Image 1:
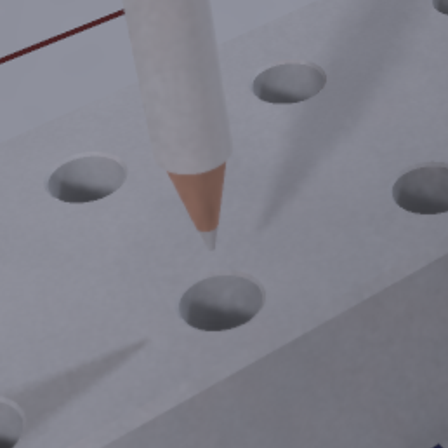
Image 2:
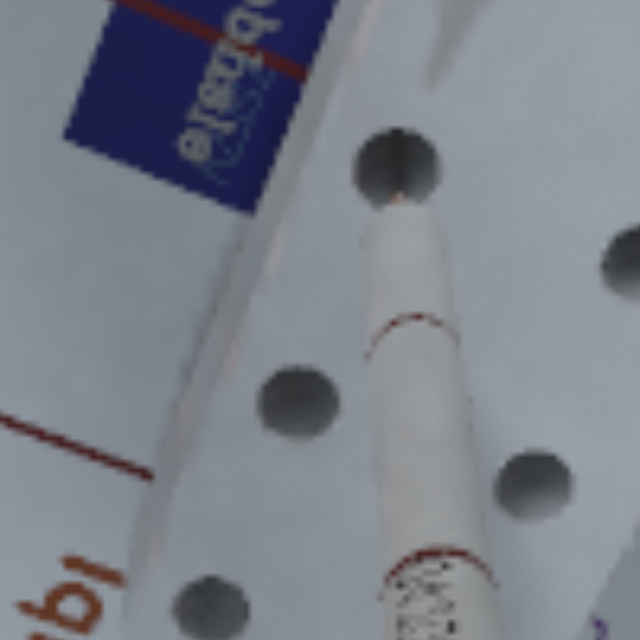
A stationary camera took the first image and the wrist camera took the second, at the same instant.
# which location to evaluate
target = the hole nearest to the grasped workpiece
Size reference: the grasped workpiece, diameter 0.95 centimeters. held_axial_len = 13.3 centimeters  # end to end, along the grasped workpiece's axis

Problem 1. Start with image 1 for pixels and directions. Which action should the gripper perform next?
It's lined up and straight, so guide it straight in.
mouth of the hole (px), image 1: (220, 300)
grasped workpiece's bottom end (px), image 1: (211, 248)
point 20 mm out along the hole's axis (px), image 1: (198, 176)
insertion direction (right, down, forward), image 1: [0.03, 0.76, 0.65]
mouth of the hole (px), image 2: (397, 172)
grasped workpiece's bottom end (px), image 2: (399, 196)
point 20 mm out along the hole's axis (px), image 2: (402, 228)
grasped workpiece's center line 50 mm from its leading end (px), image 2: (415, 363)
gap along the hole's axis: 8.6 mm
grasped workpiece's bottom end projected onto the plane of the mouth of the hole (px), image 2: (397, 172)
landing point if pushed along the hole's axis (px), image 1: (220, 299)
